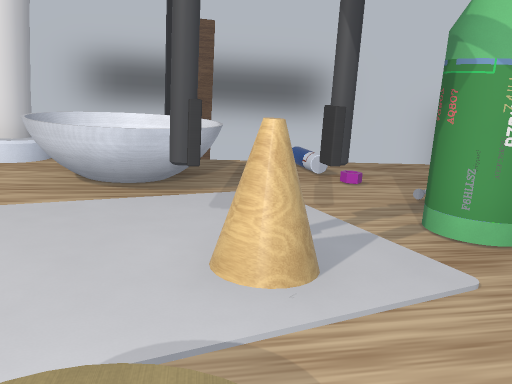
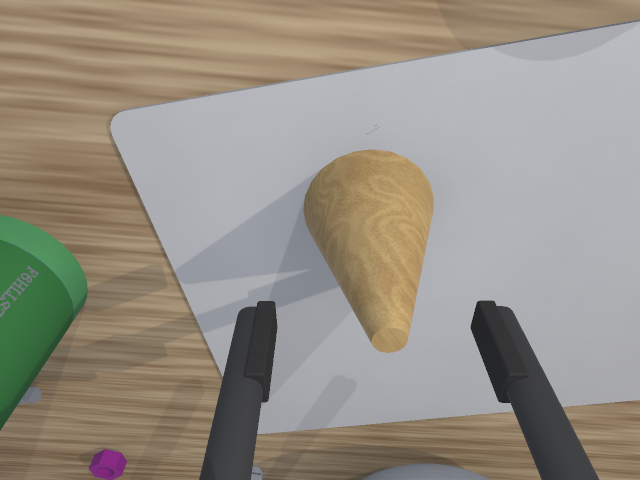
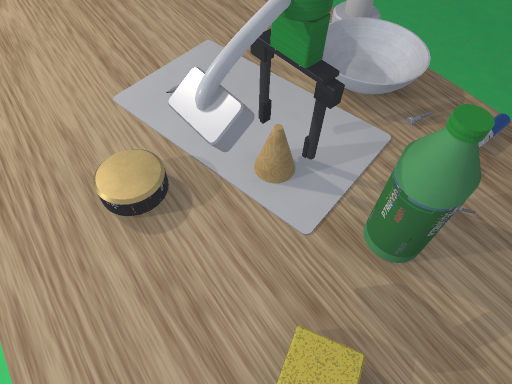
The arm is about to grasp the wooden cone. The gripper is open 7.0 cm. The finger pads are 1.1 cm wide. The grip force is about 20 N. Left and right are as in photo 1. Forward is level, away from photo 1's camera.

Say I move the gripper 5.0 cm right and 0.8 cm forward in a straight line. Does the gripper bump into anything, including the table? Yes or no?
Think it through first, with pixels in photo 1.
Path of the gripper's tip: (263, 164) to (357, 167)
Height above the table: 5.0 cm to 5.0 cm
After 2.2 cm, a finger hits the wooden cone at (245, 166).
Answer: Yes
